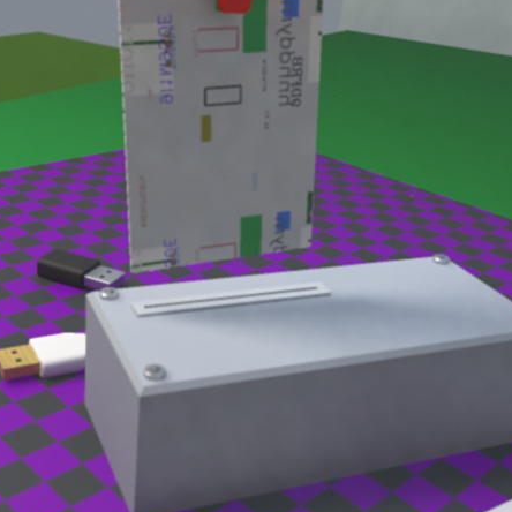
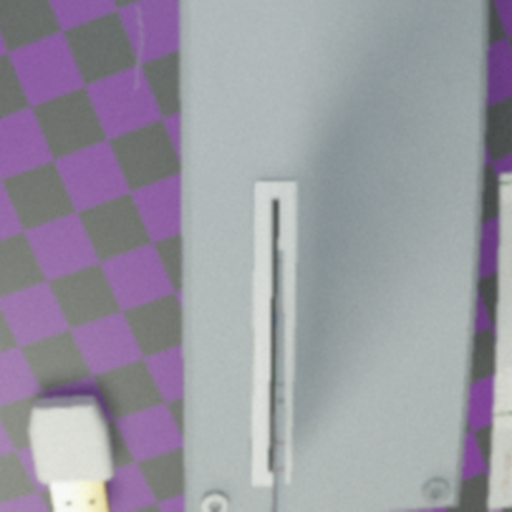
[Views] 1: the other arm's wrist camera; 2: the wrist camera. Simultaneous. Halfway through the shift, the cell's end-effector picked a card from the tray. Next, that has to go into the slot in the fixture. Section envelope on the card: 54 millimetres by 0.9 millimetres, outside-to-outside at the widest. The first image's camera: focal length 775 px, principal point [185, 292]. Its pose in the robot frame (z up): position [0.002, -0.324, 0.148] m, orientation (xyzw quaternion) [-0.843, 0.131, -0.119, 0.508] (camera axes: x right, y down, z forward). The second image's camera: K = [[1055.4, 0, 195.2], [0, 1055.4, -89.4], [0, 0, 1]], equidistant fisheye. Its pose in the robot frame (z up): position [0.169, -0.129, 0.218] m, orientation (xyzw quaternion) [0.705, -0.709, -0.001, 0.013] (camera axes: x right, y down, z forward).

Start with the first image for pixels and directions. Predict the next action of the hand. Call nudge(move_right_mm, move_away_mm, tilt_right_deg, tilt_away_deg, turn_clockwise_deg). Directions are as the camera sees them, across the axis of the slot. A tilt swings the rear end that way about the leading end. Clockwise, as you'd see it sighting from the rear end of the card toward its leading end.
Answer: nudge(4.0, 1.5, 5, -3, 0)
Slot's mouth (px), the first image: [234, 297]
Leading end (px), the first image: [224, 259]
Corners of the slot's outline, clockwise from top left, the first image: [146, 305], [313, 287], [316, 289], [148, 307]
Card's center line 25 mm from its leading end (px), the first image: [224, 171]
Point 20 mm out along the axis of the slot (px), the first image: [241, 232]
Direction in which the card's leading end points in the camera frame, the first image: [0.02, 0.92, 0.40]
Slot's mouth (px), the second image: [273, 343]
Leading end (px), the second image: [277, 395]
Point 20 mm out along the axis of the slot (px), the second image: [284, 394]
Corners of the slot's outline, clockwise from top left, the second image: [271, 202], [279, 202], [275, 468], [267, 468]
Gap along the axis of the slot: 0.0122 m
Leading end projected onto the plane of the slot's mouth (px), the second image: [271, 364]
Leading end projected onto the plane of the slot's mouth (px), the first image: [220, 297]
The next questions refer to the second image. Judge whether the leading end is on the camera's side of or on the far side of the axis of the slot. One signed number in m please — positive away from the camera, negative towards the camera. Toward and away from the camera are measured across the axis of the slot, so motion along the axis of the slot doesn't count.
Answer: 0.0041
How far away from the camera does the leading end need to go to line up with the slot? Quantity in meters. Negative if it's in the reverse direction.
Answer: -0.0041
